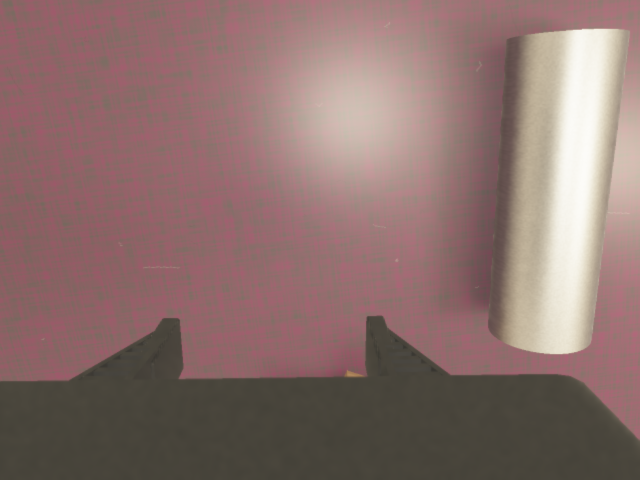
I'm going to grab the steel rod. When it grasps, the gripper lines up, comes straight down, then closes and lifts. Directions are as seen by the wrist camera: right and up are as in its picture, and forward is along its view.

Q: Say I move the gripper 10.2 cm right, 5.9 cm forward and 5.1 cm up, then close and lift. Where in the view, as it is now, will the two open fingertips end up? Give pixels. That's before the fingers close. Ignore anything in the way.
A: (478, 186) and (606, 186)

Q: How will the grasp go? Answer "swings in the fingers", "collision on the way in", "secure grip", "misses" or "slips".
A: secure grip

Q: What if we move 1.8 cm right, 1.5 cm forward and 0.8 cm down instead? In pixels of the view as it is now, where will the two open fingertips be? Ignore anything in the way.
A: (253, 360) and (419, 358)

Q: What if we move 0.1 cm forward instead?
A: (183, 342) and (365, 340)

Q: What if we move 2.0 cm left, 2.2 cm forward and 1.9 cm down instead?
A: (139, 388) and (298, 385)

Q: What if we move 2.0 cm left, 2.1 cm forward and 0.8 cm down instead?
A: (139, 355) and (299, 353)

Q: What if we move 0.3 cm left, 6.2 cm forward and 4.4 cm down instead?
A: (216, 422) and (345, 420)

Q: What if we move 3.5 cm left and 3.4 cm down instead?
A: (59, 464) and (243, 460)

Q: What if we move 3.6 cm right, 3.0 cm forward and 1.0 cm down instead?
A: (312, 356) and (463, 354)
